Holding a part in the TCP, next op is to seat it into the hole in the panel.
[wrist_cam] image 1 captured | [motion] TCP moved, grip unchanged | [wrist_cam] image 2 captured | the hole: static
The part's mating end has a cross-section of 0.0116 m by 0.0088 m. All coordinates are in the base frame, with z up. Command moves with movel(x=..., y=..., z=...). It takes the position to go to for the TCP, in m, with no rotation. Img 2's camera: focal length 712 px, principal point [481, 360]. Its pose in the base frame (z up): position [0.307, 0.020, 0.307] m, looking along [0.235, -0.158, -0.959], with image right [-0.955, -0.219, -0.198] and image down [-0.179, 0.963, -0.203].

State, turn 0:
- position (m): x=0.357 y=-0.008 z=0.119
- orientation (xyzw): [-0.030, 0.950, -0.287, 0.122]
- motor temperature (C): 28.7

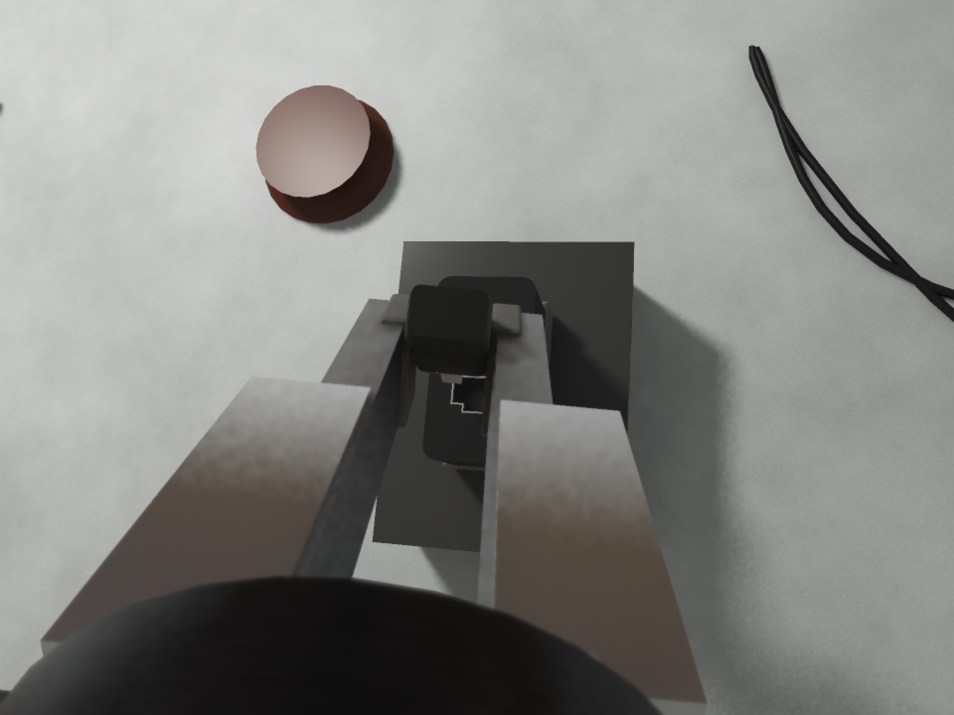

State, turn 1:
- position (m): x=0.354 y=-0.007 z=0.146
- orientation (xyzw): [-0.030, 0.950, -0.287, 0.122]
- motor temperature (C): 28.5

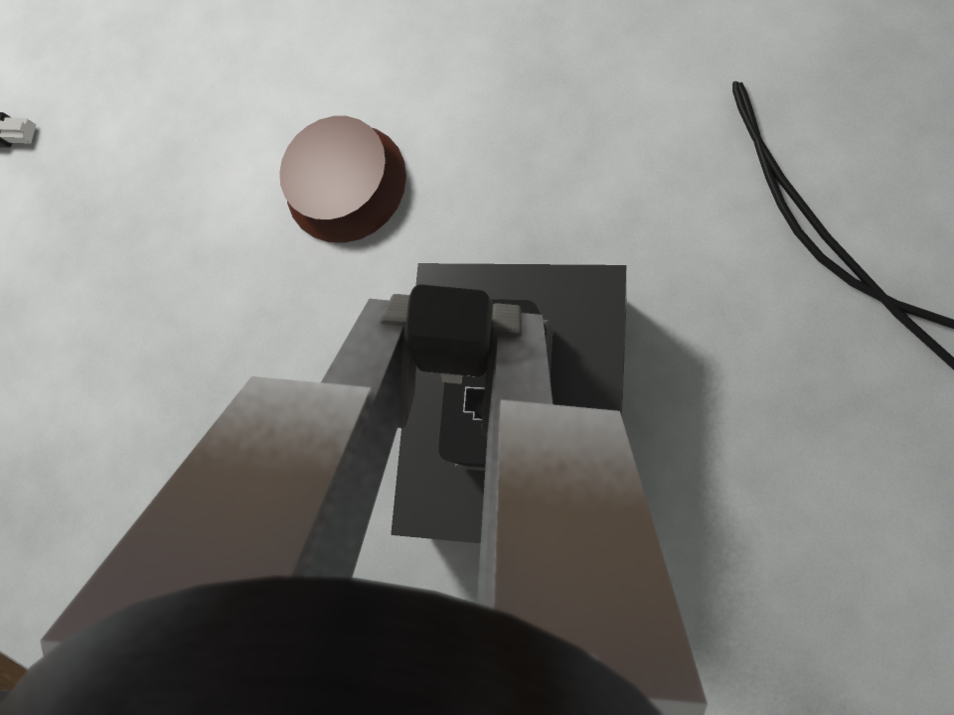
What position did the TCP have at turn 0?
x=0.357 y=-0.008 z=0.119
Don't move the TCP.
movel(x=0.354, y=-0.007, z=0.146)
